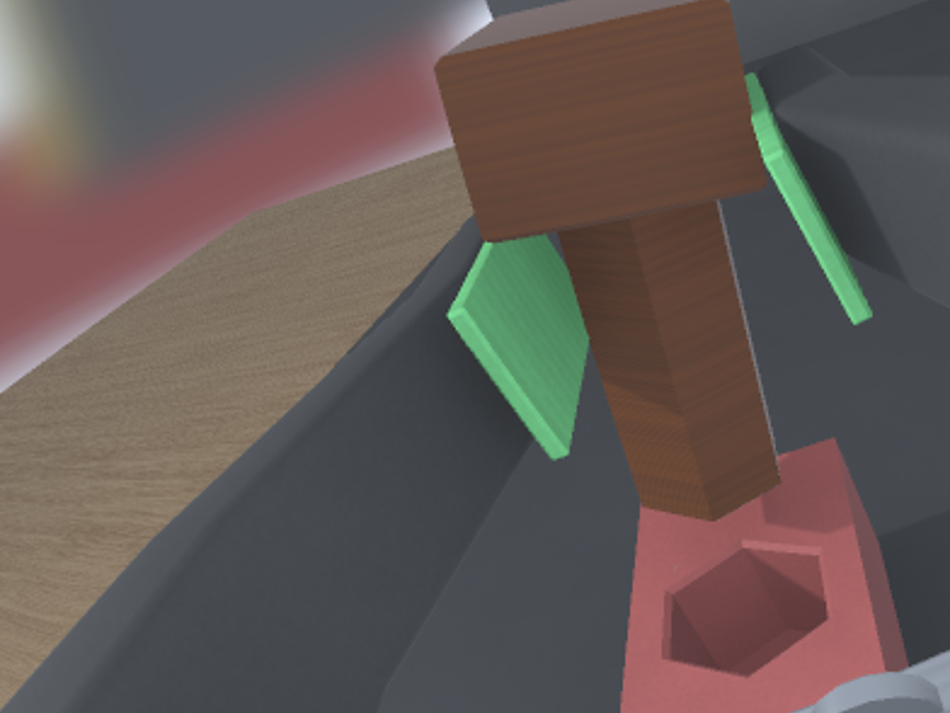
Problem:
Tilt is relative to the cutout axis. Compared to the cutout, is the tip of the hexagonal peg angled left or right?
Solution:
Left.
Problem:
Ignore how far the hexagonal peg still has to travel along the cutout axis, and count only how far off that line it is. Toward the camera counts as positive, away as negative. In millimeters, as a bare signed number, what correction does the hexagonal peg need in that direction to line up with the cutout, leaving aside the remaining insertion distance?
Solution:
23.5
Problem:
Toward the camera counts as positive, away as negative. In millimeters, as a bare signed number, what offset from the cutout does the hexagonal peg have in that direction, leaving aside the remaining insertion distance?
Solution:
-23.5
